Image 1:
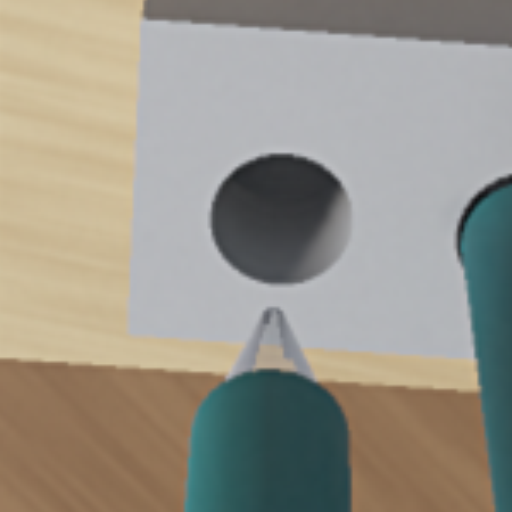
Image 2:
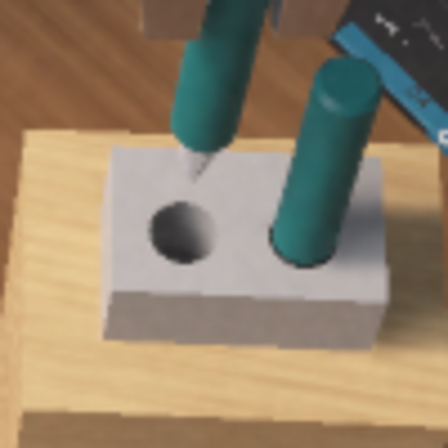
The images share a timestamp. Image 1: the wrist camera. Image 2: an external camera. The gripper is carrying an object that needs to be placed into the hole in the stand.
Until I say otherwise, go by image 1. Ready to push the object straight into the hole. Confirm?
Yes. It's lined up and straight, so guide it straight in.
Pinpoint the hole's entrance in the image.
(281,220)
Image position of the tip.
(273,318)
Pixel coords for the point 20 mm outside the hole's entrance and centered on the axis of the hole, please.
(279,345)
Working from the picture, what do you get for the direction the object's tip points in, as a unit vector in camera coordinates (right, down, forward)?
[0.01, -0.55, 0.83]
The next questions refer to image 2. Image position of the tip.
(192,177)
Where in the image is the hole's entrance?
(183,232)
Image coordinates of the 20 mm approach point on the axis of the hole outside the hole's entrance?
(197,171)
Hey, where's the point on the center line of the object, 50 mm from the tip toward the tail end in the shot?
(230,6)
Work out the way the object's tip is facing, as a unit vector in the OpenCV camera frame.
[0.01, 0.49, 0.87]
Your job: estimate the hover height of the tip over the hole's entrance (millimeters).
17.1 mm
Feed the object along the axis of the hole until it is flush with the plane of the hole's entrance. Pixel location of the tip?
(180,229)
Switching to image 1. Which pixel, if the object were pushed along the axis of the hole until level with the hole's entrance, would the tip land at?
(275,213)
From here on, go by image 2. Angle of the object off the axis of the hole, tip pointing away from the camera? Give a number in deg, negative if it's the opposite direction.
0
